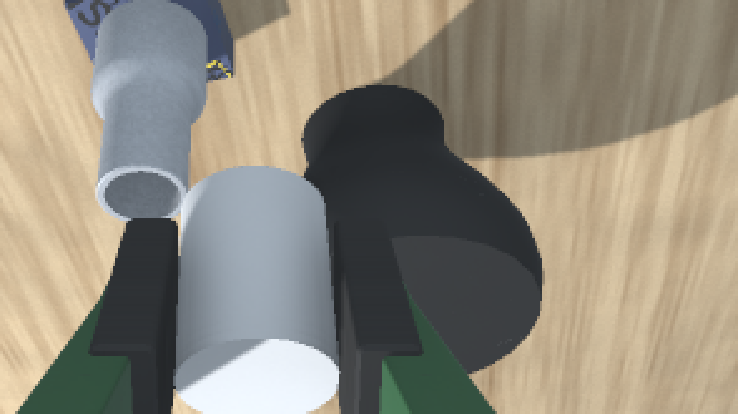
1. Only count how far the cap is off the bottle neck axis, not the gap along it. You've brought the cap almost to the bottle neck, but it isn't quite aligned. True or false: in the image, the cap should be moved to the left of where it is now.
True
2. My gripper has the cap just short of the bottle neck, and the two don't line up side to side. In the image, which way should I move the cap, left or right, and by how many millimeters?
Left, 18 mm
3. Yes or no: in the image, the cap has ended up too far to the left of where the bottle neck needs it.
No
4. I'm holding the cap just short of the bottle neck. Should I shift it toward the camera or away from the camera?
I should shift it away from the camera.
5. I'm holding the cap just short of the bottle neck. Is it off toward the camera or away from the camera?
It's off toward the camera.
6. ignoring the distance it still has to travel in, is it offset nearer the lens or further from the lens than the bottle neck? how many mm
nearer the lens, 14 mm
